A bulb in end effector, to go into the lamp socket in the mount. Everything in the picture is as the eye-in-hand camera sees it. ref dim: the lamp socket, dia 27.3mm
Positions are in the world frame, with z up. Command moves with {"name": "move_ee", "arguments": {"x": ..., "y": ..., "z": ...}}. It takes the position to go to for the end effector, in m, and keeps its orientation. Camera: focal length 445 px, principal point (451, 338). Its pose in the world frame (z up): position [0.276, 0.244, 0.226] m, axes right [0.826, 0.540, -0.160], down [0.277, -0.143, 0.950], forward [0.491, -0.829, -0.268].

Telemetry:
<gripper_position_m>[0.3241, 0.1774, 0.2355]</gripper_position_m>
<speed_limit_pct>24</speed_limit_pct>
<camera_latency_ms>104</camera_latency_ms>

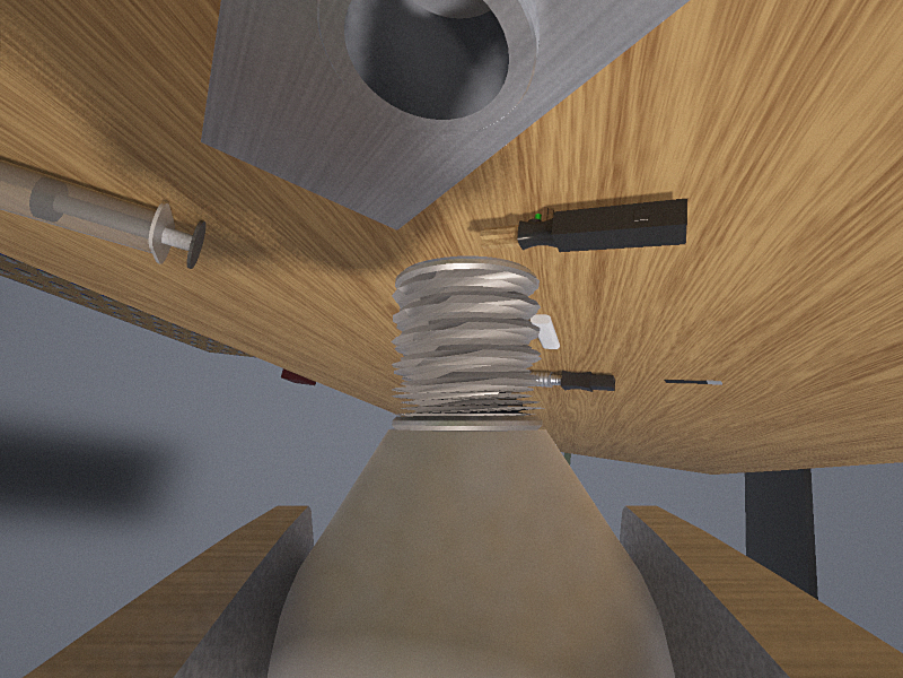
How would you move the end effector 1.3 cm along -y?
{"name": "move_ee", "arguments": {"x": 0.3241, "y": 0.1644, "z": 0.2355}}
